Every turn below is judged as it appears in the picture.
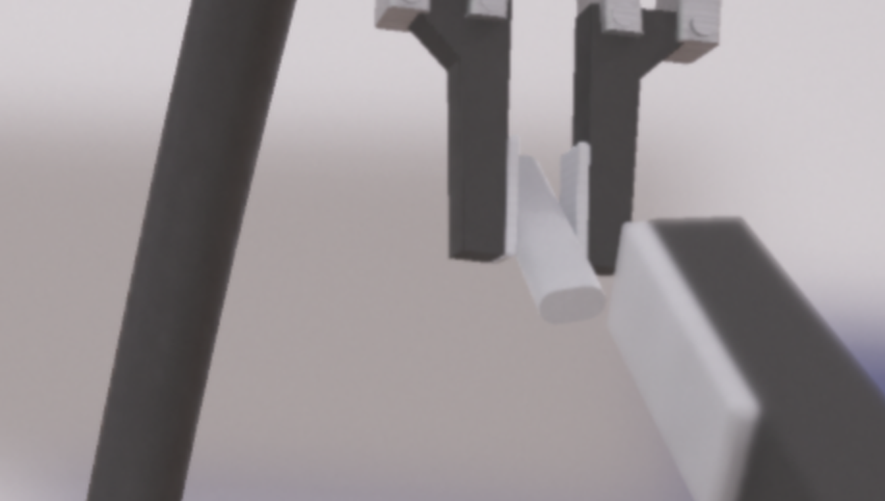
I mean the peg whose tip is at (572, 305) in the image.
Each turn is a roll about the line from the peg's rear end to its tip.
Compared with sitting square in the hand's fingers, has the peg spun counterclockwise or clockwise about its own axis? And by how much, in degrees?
counterclockwise, 19°

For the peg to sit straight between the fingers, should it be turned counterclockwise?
no
